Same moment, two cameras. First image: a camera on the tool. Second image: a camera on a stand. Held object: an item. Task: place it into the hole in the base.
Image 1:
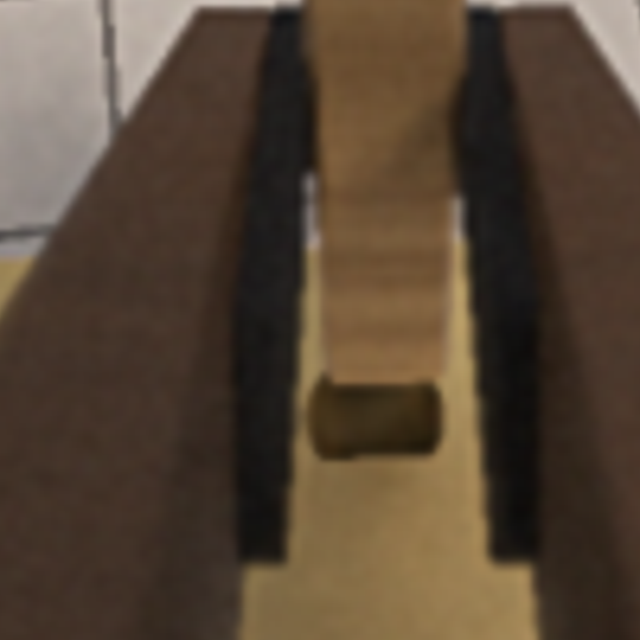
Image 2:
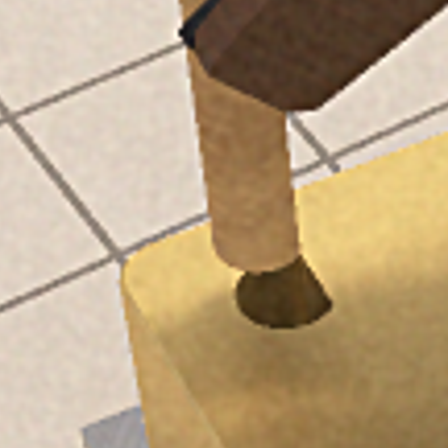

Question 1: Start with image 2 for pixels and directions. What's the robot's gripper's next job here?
Roll the item 2° anticlockwise, as seen from its top. Move the item 1.7 mm to the right. Then slide it straight in.
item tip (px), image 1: x=386, y=347
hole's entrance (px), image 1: x=375, y=416
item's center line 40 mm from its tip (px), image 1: x=384, y=23
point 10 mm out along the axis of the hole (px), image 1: x=375, y=352
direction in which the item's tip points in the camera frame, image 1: [0.00, 0.61, 0.79]
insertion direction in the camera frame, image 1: [-0.01, 0.61, 0.79]
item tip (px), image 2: x=260, y=237
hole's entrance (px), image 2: x=287, y=290
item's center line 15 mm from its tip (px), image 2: x=246, y=120
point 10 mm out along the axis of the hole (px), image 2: x=277, y=215
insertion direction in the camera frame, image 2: [-0.08, 0.72, 0.69]
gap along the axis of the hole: 7.2 mm
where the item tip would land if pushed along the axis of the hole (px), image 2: x=267, y=291
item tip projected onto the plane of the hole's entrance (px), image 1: x=385, y=393
